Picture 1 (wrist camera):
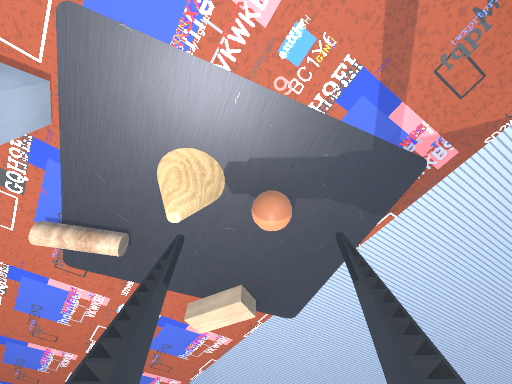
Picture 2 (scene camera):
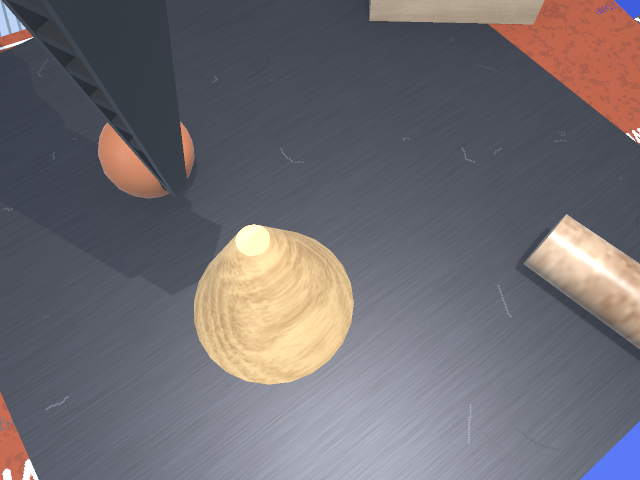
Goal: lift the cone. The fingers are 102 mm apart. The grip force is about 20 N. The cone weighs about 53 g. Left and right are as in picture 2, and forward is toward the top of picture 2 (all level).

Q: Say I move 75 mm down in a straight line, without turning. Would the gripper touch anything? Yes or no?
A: Yes
